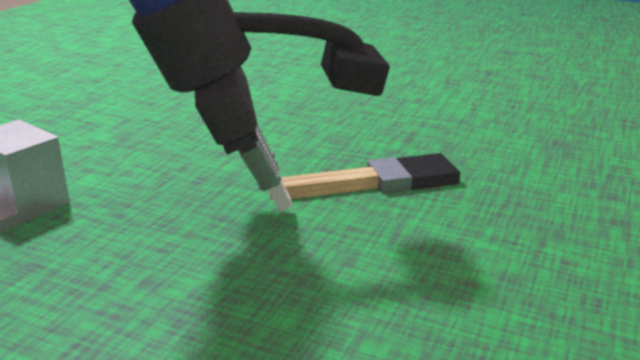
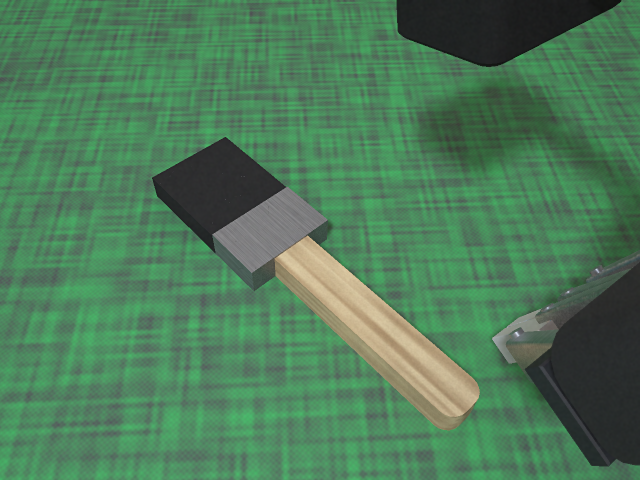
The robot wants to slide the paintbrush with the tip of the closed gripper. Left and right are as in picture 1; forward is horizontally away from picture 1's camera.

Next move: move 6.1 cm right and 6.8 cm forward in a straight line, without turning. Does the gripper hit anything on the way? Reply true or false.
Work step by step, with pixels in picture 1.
Path of the gripper's tip: [285, 204] to [357, 167]
Height above the table: 1.0 cm to 1.0 cm
After 3.1 cm, a finger hits the paintbrush at [303, 184].
Answer: true
